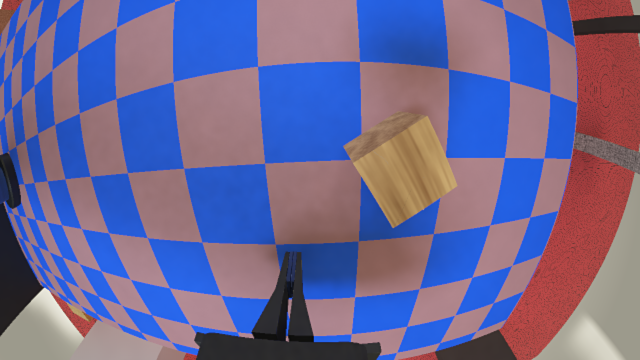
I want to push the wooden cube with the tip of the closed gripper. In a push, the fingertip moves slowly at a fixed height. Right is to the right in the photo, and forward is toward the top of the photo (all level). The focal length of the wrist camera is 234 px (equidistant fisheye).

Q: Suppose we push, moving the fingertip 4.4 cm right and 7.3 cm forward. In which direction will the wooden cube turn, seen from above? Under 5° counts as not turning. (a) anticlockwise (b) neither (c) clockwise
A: c

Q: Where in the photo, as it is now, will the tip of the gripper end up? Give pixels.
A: (370, 150)

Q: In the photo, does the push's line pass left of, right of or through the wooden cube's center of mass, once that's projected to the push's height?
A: Left of it
